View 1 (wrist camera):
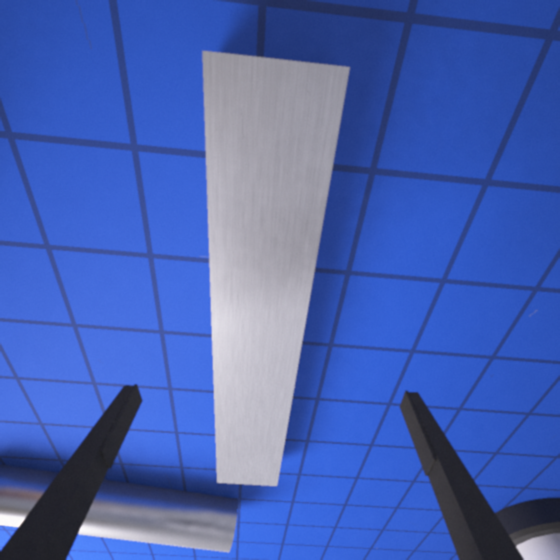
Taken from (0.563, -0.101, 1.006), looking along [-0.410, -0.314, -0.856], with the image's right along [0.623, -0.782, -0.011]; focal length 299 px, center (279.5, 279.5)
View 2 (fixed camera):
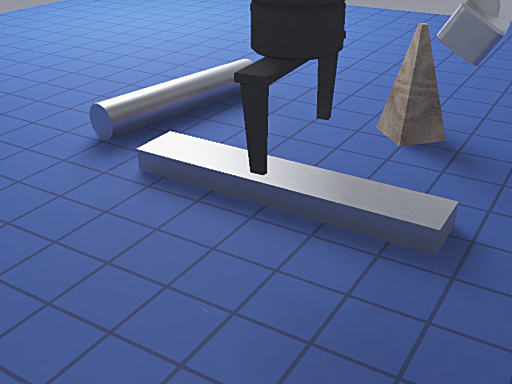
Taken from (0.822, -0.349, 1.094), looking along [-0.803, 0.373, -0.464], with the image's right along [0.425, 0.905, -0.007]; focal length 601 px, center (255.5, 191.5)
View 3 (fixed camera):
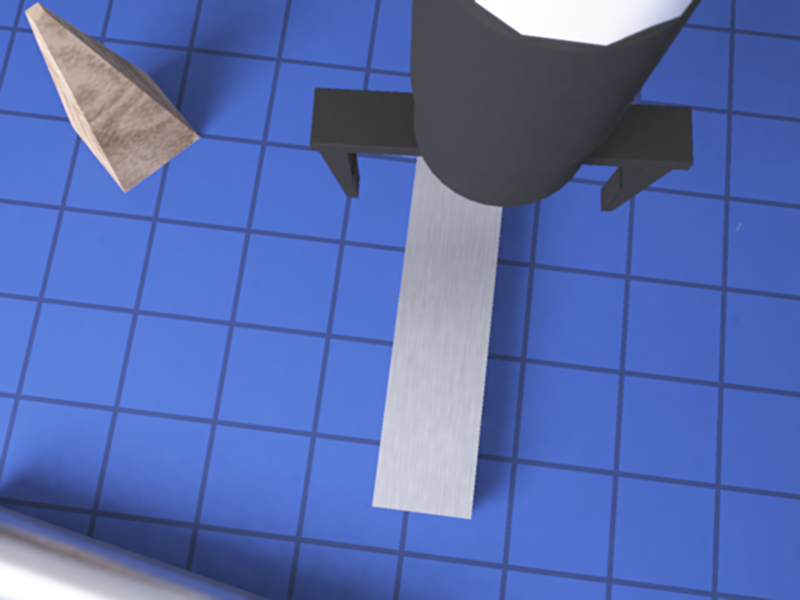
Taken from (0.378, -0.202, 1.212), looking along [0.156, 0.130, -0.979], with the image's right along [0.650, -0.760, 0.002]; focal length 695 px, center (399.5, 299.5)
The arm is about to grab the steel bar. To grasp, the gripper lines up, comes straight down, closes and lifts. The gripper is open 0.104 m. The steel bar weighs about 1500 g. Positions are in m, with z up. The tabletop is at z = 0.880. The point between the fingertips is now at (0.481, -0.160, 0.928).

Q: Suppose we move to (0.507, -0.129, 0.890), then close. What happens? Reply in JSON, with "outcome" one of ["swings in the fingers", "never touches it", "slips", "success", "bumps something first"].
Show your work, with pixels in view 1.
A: Open fingertips: (134, 259) and (371, 265)
Their height above the table: 0.010 m
Way in: clear.
The fingers overlap it by 0.009 m from their tips.
Width at the pads: 0.043 m
Once gripped, the pads press on it head-on.
Weight: about 1500 g
Center of mass: (257, 348), 0.052 m horizontally from the middle of where it's gripped
That's more twist than the pads can resist.
Answer: {"outcome": "swings in the fingers"}

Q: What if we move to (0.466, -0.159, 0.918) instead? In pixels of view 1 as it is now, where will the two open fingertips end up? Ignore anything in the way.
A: (133, 389) and (367, 395)

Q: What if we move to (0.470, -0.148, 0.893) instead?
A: (138, 334) and (345, 339)

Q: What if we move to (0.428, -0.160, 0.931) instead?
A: (87, 457) and (313, 462)

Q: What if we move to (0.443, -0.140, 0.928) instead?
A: (58, 418) and (301, 424)

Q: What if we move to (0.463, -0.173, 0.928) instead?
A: (150, 425) and (388, 431)

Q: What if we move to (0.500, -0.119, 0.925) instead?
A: (53, 304) and (362, 311)

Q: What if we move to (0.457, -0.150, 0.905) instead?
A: (118, 368) and (332, 373)
